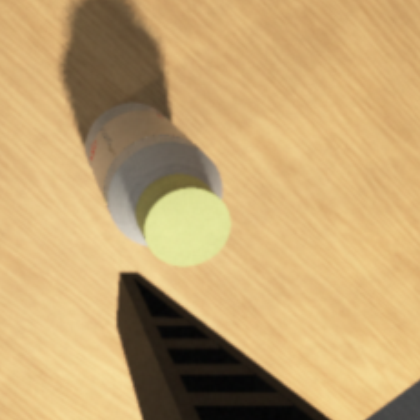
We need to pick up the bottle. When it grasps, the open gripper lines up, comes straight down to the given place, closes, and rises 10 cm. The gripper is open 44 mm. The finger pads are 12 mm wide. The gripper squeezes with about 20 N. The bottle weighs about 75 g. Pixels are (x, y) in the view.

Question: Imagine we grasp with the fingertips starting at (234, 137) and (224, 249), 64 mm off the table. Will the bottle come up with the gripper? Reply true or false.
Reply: false
